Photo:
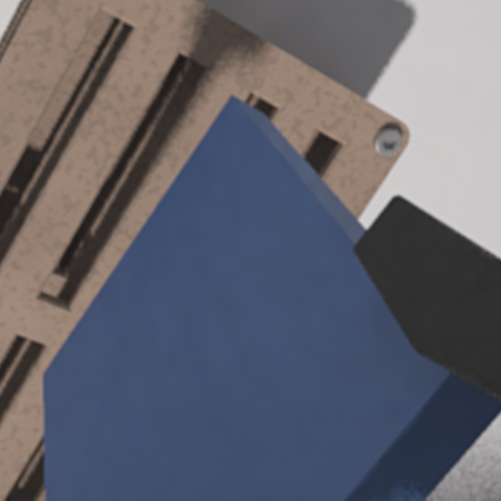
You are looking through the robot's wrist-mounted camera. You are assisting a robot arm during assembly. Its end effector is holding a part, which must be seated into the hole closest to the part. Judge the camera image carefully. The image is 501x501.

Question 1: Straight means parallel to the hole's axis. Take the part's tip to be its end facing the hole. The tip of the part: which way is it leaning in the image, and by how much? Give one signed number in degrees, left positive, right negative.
-2°

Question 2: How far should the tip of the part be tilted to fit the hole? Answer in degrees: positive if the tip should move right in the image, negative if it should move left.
-2°

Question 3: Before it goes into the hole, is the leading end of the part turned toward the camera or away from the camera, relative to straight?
toward

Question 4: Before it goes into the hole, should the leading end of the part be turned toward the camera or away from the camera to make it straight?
away

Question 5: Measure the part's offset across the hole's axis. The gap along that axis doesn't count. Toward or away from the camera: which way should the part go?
Away from the camera

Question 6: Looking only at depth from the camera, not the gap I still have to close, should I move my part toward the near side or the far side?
Toward the far side.

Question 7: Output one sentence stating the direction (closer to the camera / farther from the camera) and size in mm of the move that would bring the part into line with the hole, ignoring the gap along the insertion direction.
Move it 1 mm farther from the camera.

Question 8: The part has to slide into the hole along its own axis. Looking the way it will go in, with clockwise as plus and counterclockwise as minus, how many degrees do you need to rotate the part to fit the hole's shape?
-2°
